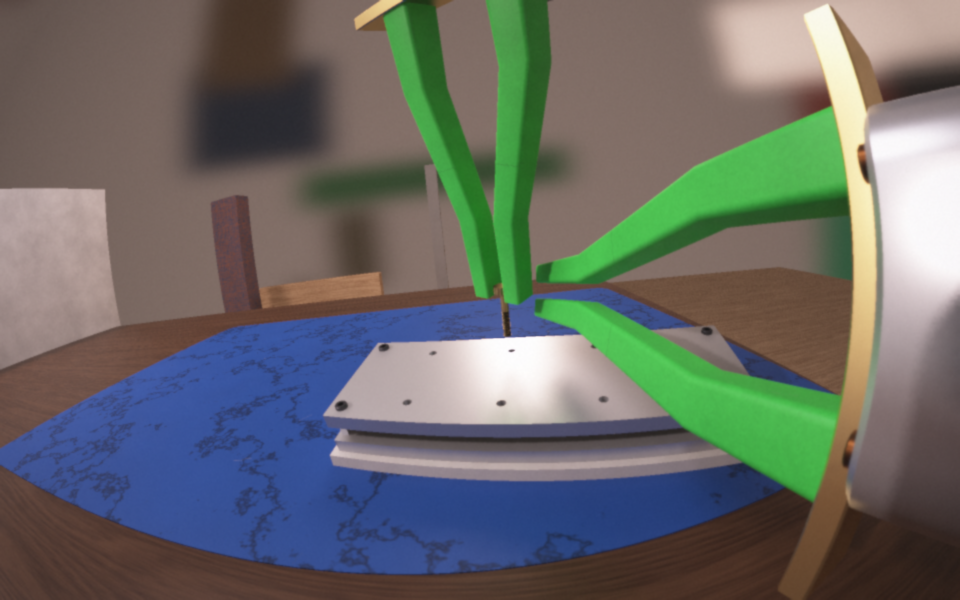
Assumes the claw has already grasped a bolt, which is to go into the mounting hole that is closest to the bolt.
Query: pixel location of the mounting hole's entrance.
(511, 350)

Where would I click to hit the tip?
(507, 335)

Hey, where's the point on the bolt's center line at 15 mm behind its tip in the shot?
(504, 298)

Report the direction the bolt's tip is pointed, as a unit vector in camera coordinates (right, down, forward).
[0.11, 0.95, 0.30]

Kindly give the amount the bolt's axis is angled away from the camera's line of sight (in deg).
67 degrees

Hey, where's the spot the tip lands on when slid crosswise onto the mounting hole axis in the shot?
(509, 334)

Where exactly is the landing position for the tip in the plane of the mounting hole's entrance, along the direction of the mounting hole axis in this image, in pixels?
(509, 352)

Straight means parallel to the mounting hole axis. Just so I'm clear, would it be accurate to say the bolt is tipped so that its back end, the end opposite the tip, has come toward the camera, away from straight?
No

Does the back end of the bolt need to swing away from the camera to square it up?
No

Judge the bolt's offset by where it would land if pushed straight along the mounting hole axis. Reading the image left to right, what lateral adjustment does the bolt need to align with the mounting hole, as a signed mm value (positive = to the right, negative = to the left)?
+0.8 mm

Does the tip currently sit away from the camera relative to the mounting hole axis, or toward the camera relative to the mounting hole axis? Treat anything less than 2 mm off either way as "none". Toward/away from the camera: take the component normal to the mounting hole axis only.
none
